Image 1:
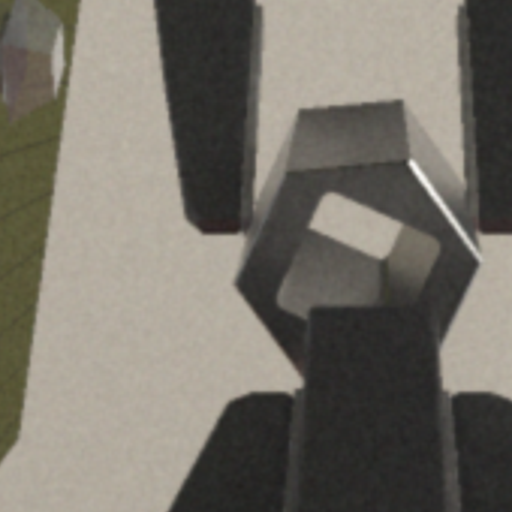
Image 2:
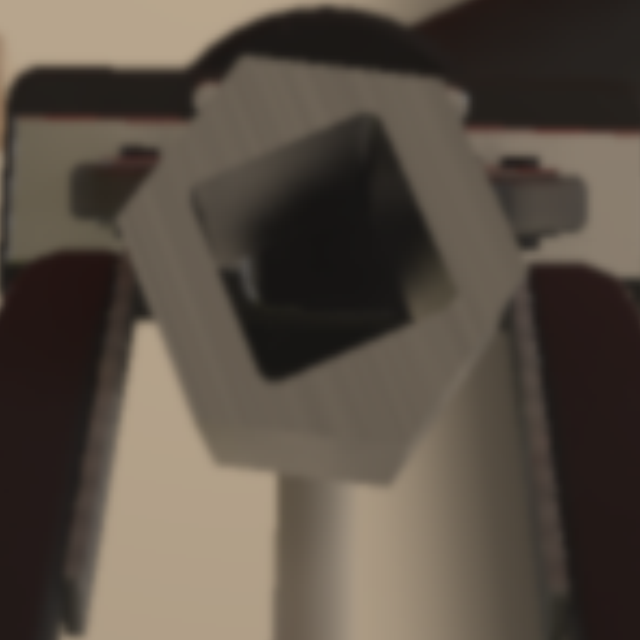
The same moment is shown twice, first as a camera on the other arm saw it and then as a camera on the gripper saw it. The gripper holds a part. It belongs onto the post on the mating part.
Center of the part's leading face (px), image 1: (358, 273)
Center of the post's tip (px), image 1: (372, 361)
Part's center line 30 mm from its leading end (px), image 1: (359, 197)
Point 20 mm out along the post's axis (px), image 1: (372, 263)
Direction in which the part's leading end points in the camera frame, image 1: [0.01, 0.08, -1.00]
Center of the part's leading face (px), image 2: (320, 320)
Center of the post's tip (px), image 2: (340, 227)
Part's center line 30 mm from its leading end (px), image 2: (321, 250)
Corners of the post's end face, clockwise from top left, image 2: (262, 142), (422, 147), (420, 313), (257, 309)
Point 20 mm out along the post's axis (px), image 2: (344, 232)
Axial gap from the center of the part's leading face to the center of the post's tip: 5.4 mm
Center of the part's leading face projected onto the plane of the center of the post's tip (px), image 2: (319, 316)
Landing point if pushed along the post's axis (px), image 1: (357, 300)
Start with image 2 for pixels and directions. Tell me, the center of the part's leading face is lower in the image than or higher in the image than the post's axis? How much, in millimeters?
Lower, 6.8 mm
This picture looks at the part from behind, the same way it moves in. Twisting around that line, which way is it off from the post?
Counterclockwise.
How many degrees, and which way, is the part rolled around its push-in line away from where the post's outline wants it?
25° counterclockwise.
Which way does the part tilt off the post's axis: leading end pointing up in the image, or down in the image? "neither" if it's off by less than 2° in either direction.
Down
